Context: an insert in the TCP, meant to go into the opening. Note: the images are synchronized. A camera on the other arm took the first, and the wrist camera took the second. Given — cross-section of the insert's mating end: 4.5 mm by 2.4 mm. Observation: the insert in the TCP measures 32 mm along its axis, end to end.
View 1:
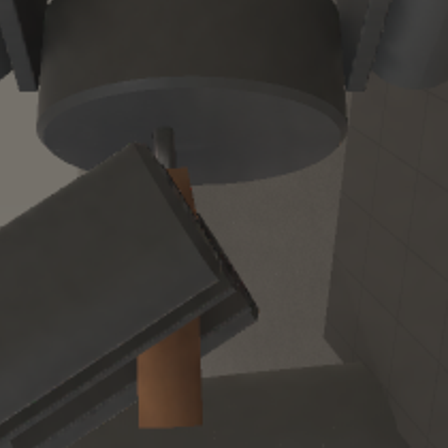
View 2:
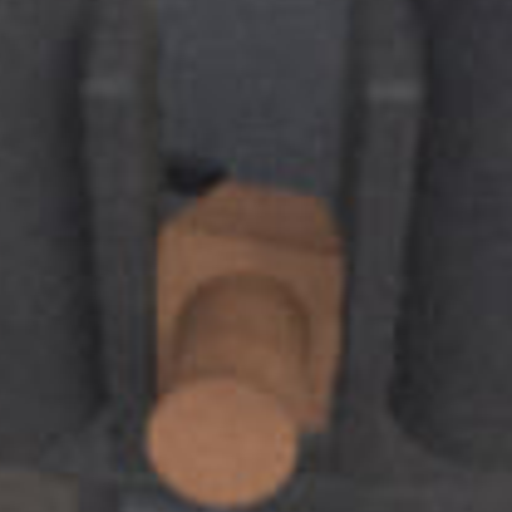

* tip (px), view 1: [164, 131]
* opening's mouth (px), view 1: [164, 137]
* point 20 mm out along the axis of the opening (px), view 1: [161, 302]
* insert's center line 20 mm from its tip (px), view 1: [168, 306]
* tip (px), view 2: [270, 201]
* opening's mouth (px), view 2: [186, 175]
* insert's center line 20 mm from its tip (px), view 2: [243, 336]
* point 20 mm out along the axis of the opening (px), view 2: [174, 300]
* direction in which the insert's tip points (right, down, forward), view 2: [0.07, -0.44, 0.89]
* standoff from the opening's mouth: 1 mm
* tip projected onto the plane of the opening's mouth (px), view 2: [270, 195]
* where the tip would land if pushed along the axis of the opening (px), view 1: [164, 123]
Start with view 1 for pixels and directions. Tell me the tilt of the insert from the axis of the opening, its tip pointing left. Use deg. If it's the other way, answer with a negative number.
2
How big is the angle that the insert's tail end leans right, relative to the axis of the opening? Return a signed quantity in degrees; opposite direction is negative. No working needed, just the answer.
2
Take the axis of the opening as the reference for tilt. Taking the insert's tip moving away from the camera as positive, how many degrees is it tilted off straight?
-4°
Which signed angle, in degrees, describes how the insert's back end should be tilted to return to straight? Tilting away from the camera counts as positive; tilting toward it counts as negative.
-4°
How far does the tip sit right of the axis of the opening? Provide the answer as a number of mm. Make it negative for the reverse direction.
0
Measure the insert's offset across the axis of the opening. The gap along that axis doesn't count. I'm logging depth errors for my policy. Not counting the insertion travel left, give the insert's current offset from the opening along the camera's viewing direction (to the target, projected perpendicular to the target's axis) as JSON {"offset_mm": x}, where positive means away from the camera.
{"offset_mm": -5}
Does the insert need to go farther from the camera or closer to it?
Farther from the camera, by 5 mm.
